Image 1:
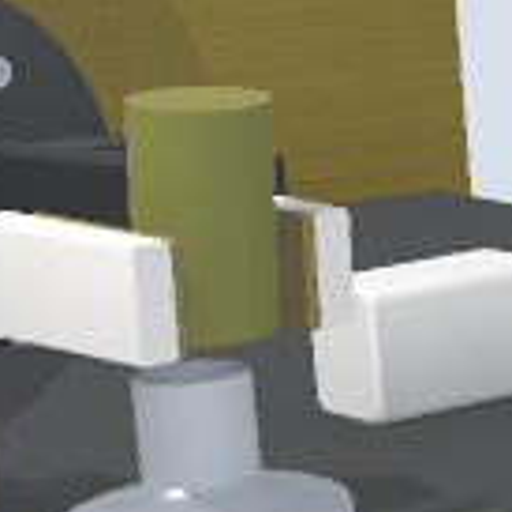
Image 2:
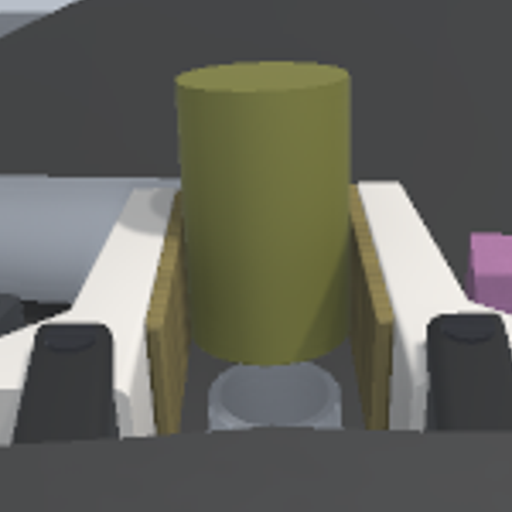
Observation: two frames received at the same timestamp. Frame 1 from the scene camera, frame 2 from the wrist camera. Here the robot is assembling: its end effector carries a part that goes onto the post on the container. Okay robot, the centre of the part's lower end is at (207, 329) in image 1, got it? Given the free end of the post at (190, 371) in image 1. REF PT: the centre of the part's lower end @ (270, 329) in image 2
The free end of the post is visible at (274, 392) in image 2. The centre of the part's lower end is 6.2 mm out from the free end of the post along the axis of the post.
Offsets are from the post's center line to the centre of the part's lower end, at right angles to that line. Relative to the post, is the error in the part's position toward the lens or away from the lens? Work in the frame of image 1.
Toward the lens
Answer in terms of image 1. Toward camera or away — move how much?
4 mm away from the camera.
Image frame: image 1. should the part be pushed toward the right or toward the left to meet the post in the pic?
toward the left
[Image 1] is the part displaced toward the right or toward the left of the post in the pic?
toward the right
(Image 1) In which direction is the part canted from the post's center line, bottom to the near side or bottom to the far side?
far side
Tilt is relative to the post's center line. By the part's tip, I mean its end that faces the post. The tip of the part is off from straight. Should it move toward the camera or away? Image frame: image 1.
toward
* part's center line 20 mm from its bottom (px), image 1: (202, 185)
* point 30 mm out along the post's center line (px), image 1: (168, 155)
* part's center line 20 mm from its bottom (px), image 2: (265, 175)
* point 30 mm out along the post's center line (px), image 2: (269, 166)
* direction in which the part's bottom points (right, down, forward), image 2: [0.04, 0.94, 0.34]
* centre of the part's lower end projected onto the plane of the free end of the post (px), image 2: (271, 371)
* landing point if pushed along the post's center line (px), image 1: (212, 374)
